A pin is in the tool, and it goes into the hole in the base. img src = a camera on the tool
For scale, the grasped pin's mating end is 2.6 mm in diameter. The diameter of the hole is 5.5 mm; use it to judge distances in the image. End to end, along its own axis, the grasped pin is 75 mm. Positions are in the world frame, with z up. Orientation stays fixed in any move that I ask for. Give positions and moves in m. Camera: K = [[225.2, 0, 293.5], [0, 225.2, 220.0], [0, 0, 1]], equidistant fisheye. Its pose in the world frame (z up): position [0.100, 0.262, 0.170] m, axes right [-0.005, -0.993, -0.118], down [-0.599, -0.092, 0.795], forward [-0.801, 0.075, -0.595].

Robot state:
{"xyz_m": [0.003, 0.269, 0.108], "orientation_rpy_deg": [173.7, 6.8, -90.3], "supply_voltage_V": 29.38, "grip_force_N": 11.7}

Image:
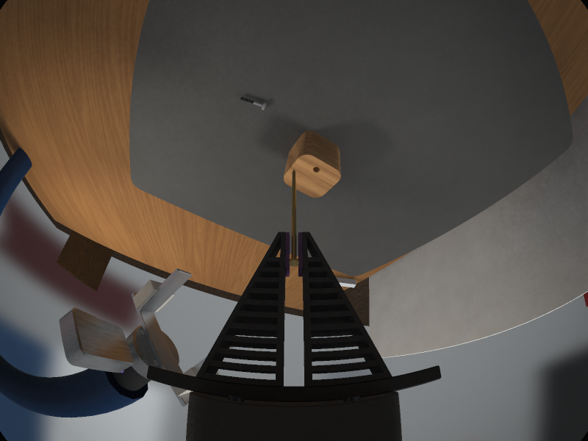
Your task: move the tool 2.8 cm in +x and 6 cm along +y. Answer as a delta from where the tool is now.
[0.028, 0.060, 0.000]

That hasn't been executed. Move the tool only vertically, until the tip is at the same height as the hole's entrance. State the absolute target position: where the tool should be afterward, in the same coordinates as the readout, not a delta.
[0.003, 0.269, 0.082]
